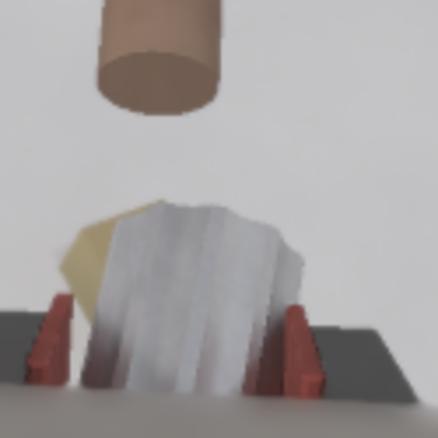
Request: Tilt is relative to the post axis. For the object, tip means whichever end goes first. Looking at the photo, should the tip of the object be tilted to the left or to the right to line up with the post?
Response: To the left.
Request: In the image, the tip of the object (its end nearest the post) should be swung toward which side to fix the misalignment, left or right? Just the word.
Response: left
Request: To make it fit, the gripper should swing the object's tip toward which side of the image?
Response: Left
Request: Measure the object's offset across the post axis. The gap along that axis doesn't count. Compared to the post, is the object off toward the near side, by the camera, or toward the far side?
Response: Toward the far side, 11 mm.
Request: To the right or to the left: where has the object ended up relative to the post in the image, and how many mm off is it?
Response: To the right, 4 mm
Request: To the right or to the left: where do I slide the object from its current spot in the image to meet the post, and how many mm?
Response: To the left, 4 mm
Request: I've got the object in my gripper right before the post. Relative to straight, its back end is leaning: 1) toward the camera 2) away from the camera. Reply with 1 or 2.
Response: 1
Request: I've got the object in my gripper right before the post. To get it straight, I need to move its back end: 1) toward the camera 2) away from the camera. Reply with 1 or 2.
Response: 2
